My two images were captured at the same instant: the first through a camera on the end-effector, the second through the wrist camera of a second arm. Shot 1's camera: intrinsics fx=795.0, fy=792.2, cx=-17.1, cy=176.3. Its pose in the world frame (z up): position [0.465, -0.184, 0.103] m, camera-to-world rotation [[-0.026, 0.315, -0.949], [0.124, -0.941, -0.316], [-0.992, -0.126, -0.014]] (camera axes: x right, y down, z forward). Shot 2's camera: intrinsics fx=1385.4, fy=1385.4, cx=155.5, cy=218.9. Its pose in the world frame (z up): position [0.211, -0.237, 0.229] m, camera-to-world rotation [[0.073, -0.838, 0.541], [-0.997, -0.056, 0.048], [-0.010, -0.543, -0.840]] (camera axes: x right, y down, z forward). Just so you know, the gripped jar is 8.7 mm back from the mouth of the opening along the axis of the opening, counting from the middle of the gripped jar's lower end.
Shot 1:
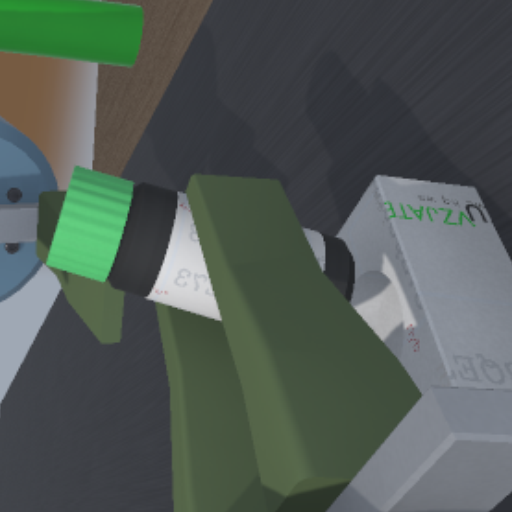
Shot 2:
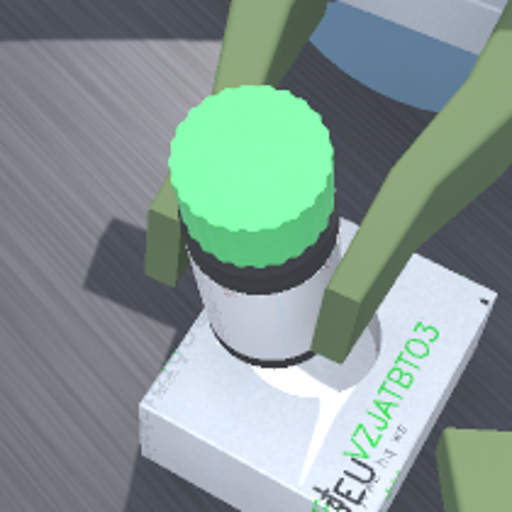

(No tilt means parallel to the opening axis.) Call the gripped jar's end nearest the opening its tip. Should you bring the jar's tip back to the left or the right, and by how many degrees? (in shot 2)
The left, 6°
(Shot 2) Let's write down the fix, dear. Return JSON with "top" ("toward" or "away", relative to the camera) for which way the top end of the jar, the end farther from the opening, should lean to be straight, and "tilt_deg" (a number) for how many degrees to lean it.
{"top": "away", "tilt_deg": 10}
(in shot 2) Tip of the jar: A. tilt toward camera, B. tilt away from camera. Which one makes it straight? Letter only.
A
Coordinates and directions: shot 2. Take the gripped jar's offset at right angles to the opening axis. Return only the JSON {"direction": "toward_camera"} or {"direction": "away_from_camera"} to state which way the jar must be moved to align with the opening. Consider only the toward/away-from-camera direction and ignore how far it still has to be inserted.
{"direction": "away_from_camera"}
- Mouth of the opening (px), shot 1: [369, 331]
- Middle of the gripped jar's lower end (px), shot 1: [333, 295]
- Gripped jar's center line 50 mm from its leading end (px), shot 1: [86, 222]
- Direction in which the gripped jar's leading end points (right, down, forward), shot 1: [0.95, 0.28, -0.10]
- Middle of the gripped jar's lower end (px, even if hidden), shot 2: [275, 308]
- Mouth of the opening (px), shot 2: [310, 332]
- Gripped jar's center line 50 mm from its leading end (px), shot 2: [253, 174]
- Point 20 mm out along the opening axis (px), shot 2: [320, 271]
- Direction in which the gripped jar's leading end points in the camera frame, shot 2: [0.14, 0.41, 0.90]
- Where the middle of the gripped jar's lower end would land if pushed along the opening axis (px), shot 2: [271, 333]
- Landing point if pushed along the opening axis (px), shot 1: [377, 300]
